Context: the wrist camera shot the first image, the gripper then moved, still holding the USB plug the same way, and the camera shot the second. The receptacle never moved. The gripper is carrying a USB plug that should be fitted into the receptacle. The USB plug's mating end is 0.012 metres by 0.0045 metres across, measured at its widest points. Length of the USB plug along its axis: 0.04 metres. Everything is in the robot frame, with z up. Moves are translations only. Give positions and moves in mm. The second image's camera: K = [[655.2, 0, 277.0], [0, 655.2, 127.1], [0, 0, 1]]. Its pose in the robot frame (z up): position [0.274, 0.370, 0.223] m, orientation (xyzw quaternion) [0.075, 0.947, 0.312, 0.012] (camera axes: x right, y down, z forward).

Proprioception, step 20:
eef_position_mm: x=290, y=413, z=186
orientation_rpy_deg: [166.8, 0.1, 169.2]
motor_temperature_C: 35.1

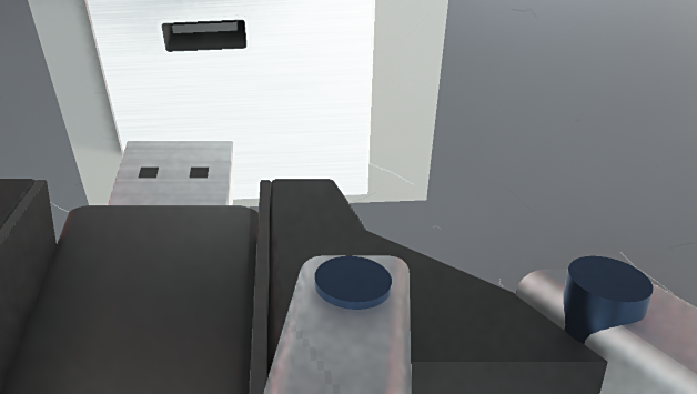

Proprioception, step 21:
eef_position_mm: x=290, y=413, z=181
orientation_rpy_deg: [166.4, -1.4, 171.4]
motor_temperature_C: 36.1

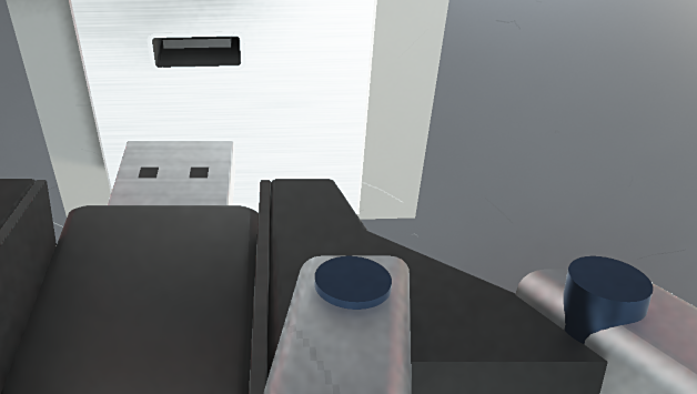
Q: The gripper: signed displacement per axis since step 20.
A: x=0, y=0, z=-5
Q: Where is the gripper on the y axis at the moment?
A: 413 mm
